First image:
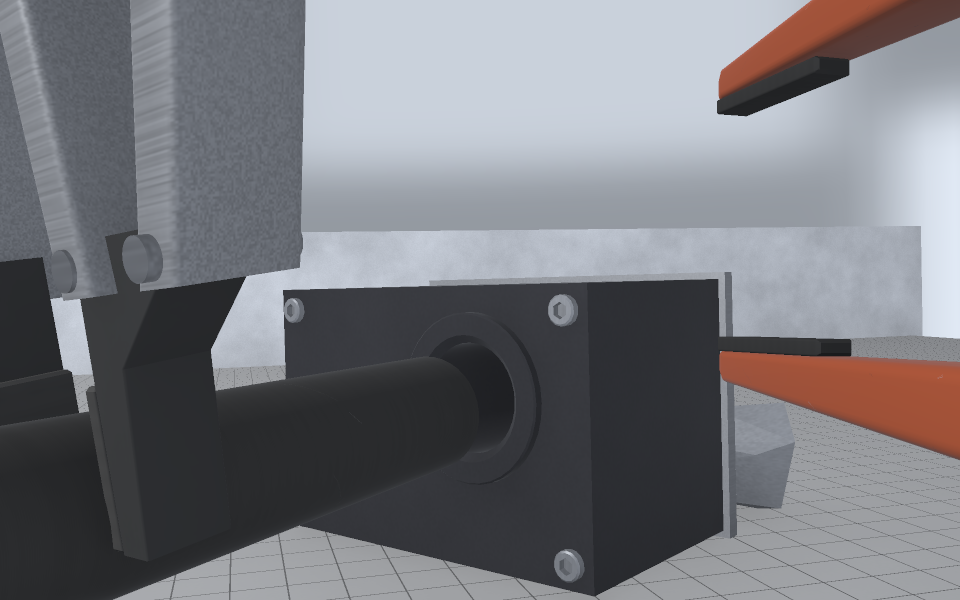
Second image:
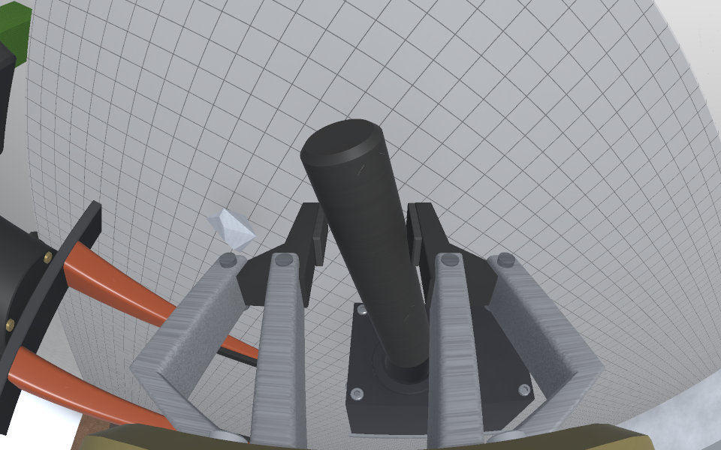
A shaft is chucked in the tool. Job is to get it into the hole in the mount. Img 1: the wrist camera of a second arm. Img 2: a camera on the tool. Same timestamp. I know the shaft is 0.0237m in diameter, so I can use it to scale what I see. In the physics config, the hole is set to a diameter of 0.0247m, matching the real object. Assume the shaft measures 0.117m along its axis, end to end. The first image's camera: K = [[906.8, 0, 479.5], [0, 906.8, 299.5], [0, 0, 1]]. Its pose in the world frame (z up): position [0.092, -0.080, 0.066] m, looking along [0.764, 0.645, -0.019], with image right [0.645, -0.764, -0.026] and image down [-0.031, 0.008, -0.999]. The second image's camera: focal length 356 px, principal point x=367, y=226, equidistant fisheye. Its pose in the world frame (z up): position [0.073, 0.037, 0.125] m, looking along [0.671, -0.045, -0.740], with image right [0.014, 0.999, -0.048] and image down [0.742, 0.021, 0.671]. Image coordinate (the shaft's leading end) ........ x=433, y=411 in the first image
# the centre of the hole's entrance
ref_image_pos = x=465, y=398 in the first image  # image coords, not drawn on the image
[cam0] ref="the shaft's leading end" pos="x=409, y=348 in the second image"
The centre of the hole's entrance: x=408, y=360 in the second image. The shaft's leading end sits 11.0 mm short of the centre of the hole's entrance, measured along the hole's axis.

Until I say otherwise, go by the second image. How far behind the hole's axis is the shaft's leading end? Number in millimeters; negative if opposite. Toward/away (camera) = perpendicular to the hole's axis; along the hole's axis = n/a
1.4
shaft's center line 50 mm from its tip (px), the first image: x=281, y=453
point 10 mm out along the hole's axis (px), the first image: x=435, y=404
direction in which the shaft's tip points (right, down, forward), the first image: [0.45, -0.03, 0.89]
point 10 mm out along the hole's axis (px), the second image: x=410, y=351
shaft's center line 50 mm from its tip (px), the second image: x=389, y=288
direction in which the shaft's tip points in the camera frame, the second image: [0.25, 0.73, 0.64]
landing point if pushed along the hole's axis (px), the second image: x=407, y=357
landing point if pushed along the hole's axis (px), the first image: x=467, y=405
